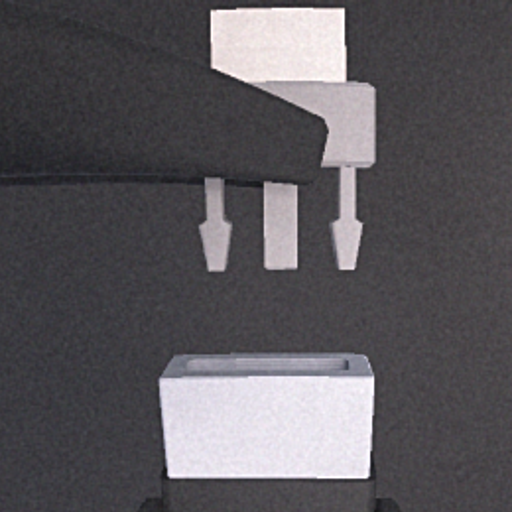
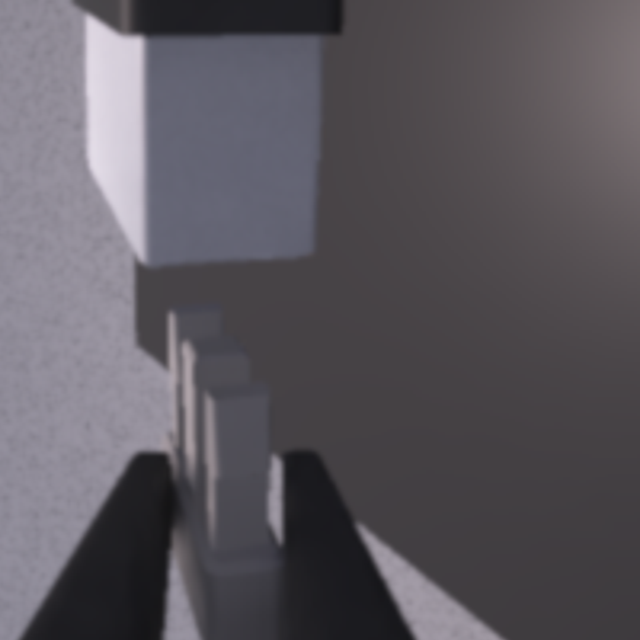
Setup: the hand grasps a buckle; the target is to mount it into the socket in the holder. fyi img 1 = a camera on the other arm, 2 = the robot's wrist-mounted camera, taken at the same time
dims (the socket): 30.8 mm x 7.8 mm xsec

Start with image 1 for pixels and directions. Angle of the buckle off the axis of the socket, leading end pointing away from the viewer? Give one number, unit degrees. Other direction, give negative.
-1
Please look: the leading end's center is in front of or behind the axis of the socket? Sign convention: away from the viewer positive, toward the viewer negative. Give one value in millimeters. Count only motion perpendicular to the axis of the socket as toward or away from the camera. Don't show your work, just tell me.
3.9
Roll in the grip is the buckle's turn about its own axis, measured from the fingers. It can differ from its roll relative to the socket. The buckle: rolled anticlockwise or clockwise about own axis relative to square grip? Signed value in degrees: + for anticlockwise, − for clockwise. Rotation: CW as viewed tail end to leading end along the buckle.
-15
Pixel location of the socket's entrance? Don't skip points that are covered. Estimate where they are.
(267, 364)
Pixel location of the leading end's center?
(281, 267)
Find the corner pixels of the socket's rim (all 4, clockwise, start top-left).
(189, 359), (347, 358), (350, 370), (182, 371)
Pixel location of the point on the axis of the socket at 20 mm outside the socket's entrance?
(265, 258)
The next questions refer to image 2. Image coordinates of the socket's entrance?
(185, 204)
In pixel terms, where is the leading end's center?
(215, 346)
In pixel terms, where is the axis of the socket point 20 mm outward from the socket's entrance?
(186, 377)
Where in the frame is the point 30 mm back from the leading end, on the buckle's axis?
(218, 559)
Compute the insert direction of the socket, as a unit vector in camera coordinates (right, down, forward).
[0.02, -0.87, -0.50]
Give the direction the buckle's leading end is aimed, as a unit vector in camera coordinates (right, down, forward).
[0.00, -0.86, -0.50]
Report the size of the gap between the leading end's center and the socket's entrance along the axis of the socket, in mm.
17.8 mm
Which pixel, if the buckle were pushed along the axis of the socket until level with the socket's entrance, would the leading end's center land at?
(216, 195)
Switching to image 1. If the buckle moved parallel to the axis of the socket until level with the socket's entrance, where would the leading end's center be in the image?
(282, 358)
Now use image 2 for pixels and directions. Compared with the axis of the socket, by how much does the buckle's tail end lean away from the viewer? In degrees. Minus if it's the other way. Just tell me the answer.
0
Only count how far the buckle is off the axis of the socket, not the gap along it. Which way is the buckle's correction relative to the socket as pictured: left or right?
Left
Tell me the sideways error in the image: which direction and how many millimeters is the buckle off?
Right, 3.3 mm
